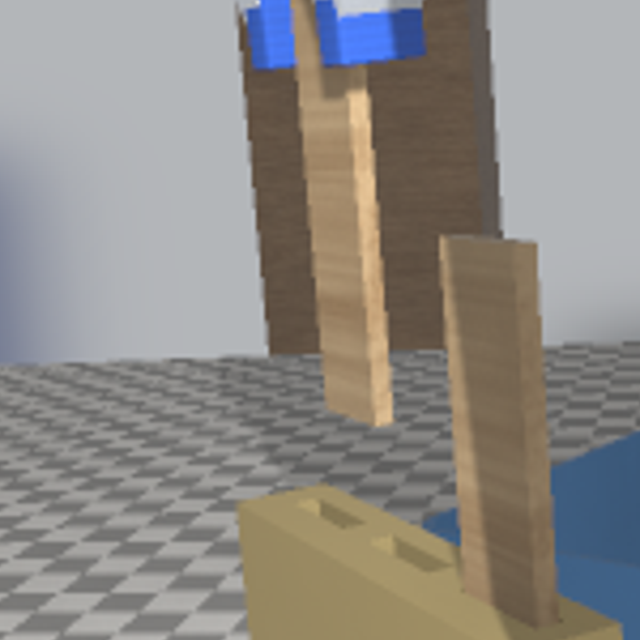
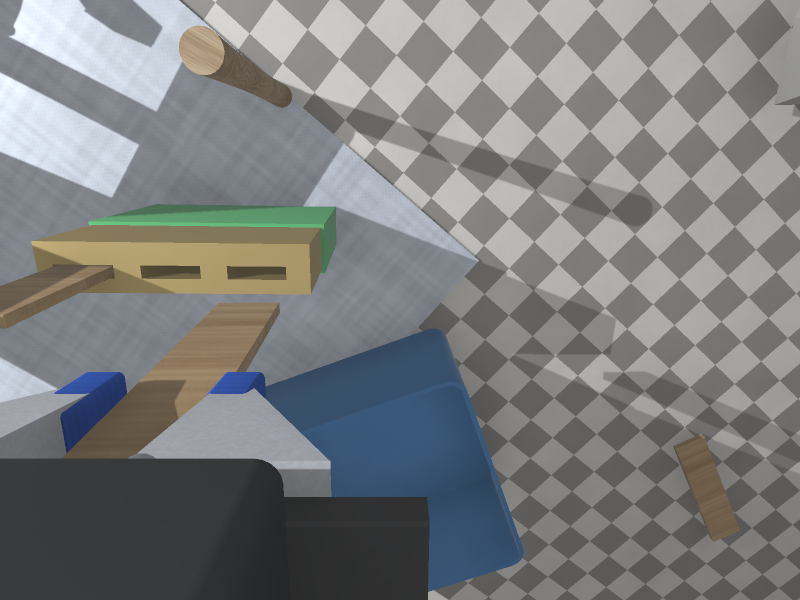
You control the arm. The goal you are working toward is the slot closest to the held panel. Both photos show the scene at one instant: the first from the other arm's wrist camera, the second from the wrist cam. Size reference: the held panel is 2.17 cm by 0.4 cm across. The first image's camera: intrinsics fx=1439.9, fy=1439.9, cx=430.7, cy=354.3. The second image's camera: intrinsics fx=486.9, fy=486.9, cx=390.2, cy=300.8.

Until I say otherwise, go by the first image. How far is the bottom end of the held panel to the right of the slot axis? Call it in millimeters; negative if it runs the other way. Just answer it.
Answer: 7.3
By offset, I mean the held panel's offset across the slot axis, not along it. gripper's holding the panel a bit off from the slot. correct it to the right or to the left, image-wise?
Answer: to the left
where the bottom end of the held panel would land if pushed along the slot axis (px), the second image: [260, 293]
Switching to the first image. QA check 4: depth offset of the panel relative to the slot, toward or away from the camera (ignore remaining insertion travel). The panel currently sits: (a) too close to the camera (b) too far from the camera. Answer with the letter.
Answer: b
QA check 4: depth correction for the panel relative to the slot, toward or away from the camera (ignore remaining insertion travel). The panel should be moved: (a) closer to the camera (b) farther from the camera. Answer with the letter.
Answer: a
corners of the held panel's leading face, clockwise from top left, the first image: [326, 410], [343, 406], [393, 423], [375, 427]
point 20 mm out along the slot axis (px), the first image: [321, 414]
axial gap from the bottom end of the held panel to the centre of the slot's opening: 17.9 mm
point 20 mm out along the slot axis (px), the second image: [243, 286]
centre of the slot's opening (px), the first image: [330, 512]
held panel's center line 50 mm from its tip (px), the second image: [204, 365]
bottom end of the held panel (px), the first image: [359, 416]
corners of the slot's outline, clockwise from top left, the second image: [226, 266], [285, 266], [286, 279], [227, 279]
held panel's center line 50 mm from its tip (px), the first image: [338, 164]
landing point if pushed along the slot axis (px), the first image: [366, 503]
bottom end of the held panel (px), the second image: [249, 307]
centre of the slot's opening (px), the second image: [256, 273]
